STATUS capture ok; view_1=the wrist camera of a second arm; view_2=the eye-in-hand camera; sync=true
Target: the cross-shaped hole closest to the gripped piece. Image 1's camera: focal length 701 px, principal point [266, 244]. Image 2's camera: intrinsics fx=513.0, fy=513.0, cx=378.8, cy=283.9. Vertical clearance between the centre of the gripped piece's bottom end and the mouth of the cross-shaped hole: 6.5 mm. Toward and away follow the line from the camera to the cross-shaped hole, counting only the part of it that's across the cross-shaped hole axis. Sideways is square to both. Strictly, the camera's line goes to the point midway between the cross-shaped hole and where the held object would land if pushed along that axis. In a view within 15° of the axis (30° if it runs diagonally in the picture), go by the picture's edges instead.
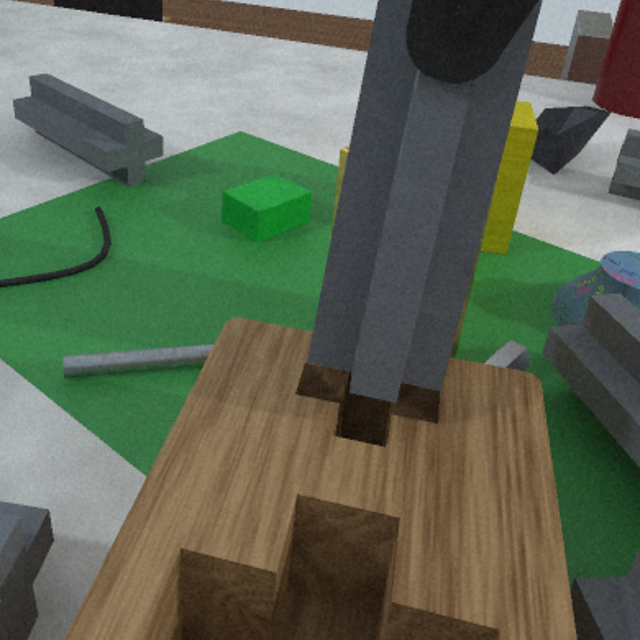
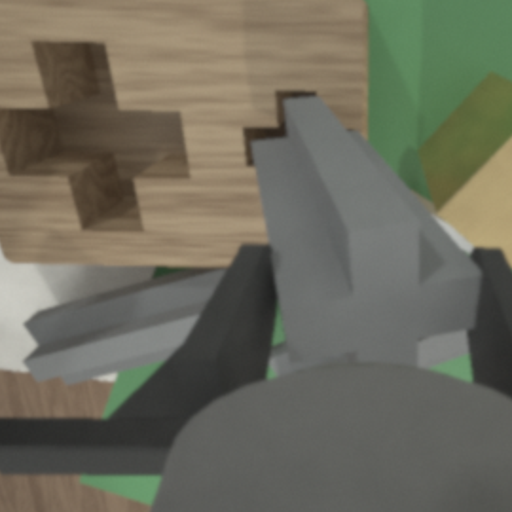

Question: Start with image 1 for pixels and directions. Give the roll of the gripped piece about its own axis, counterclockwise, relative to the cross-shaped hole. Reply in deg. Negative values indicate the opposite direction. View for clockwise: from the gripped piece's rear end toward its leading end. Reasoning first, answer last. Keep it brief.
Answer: Across its leading end, its midline runs from [309, 353] to [439, 381]
Matched to the cross-shaped hole, that would run from [309, 351] to [439, 383]
So it's rolled about 4° counterclockwise
So: +4
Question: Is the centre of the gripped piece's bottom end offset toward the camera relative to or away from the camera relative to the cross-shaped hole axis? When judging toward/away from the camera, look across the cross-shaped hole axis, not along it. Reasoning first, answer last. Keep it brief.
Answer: Image 1: leading end at [373, 367], cross-shaped hole at [368, 391]
Image 2: leading end at [307, 152], cross-shaped hole at [298, 148]
Let g be the gap along the axis, d the offset away from image 1's camera, and s the offset to the right in image 1
s ≈ 0.3 mm
In image 1 it looks 7.7 mm out along the axis: 0.76 g + 0.65 d = 7.7
In image 2 it looks 3.7 mm across the axis (right is positive): 0.84 d + 0.55 s = 3.7
Solving: g = 6.5 mm, d = 4.2 mm
So: Away
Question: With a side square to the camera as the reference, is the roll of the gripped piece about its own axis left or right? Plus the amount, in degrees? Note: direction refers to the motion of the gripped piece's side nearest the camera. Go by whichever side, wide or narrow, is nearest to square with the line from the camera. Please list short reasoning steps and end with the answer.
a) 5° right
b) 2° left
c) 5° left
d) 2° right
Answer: Across its leading end, its midline runs from [309, 353] to [439, 381]
Square to the camera, that would run from [309, 351] to [439, 383]
So it's rolled about 5° right
So: a
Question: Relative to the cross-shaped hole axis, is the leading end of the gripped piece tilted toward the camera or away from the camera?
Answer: Toward
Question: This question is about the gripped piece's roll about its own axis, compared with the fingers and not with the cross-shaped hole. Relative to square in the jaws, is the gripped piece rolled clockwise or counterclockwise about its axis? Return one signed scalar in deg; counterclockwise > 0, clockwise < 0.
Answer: +3
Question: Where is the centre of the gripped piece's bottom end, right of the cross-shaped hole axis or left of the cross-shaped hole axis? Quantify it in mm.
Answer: Right, 0.3 mm
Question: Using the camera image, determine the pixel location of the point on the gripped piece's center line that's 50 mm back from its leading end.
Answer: [408, 213]
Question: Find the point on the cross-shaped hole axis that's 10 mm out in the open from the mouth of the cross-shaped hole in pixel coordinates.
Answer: [372, 366]
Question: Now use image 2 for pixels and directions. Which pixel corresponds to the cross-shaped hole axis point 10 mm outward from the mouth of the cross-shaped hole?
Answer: [295, 154]
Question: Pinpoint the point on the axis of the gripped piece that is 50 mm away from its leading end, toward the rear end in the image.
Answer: [330, 200]
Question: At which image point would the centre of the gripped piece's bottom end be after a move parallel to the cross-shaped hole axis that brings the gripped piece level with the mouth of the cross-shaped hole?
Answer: [309, 148]
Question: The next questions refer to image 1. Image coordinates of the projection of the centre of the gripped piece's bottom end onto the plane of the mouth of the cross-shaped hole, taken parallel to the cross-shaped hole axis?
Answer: [370, 383]
